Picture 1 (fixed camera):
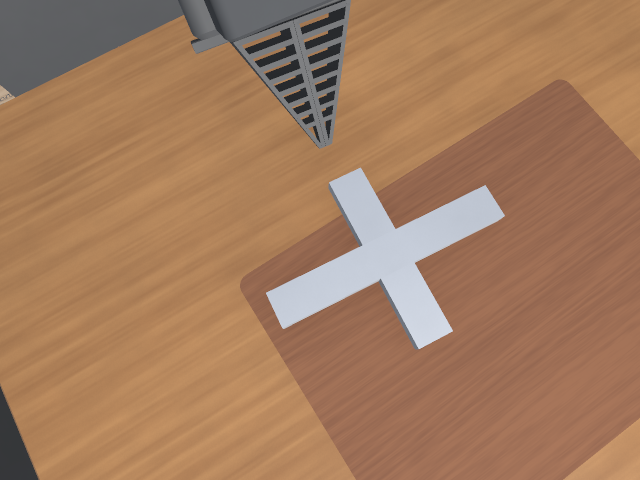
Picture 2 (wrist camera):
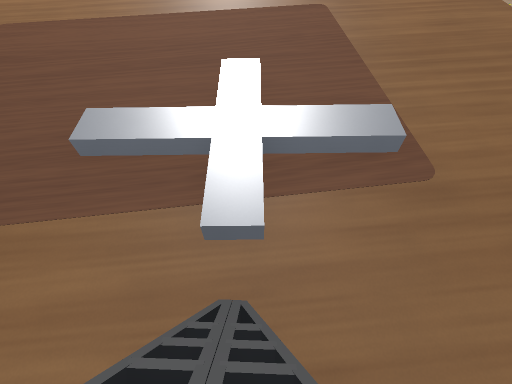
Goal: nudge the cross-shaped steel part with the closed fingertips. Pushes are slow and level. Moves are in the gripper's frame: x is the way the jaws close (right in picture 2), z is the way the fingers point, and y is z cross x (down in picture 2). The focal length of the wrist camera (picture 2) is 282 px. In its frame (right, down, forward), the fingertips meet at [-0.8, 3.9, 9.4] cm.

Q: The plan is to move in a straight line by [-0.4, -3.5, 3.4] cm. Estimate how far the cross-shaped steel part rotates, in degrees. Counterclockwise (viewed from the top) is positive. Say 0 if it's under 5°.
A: 0

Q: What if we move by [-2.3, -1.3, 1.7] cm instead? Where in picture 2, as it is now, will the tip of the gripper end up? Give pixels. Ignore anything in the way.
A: [178, 253]
